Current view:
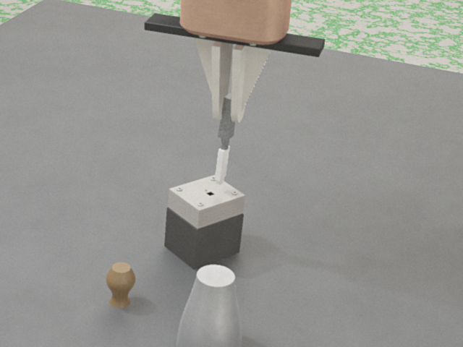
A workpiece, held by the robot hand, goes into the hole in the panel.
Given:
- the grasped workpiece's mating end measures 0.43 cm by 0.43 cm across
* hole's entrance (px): (210, 193)
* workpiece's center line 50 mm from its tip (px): (227, 125)
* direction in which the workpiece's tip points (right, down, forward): [-0.11, 0.81, 0.57]
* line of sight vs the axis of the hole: 61 degrees
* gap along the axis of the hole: 7.2 mm
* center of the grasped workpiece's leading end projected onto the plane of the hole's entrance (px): (218, 191)
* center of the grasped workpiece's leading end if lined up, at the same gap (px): (211, 185)
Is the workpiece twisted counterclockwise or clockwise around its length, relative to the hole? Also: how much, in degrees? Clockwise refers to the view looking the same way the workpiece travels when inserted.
Can't tell exactly from this view: somewhere between 35 degrees clockwise and 46 degrees counterclockwise. A closer look or another angle would help.
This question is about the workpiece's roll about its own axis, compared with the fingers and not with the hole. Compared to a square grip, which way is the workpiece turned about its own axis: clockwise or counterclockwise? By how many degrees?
Unclear from this view: probably between 22 degrees clockwise and 58 degrees counterclockwise. I'd look again from closer, or from another side.
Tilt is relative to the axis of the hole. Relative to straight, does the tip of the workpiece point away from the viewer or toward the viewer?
away
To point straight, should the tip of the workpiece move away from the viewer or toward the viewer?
toward
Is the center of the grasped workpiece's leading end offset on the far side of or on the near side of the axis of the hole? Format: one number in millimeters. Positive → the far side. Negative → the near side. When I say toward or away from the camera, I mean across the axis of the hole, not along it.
4.5
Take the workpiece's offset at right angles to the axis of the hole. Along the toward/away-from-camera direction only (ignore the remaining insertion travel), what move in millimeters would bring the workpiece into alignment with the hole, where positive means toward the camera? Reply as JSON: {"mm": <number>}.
{"mm": 4.5}
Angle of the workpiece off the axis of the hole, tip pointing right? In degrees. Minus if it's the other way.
-1
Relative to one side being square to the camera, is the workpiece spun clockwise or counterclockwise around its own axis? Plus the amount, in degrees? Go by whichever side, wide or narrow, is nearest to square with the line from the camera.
Can't tell exactly from this view: somewhere between 85 degrees clockwise and 4 degrees clockwise. I'd look again from closer, or from another side.
